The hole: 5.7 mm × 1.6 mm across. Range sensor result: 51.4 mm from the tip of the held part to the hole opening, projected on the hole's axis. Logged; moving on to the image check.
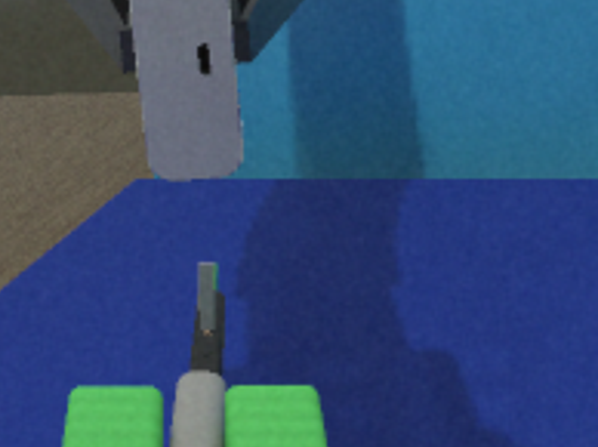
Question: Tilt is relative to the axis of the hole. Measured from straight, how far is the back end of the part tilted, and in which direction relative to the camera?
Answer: 5°, toward the camera
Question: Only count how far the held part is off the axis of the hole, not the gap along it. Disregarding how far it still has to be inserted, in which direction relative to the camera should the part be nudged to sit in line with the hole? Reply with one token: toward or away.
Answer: toward
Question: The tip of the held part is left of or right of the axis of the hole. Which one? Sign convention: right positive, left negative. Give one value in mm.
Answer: 1.0
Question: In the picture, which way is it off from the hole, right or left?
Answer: right
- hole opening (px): (204, 59)
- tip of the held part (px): (214, 280)
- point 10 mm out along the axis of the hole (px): (204, 81)
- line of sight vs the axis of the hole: 21°
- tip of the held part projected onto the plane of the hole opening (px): (210, 121)
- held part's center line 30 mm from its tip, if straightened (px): (217, 435)
